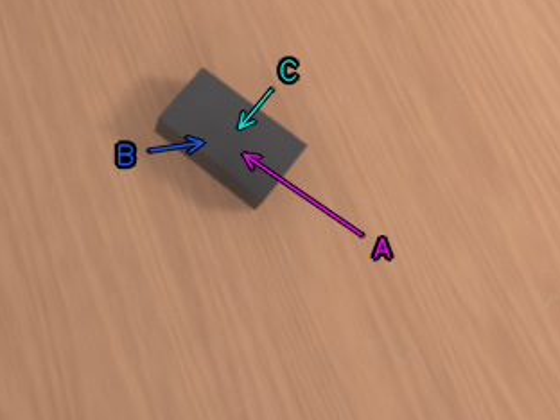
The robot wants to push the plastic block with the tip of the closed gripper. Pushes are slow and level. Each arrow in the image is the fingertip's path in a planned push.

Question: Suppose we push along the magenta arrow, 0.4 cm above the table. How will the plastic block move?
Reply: It slides along with almost no turn.
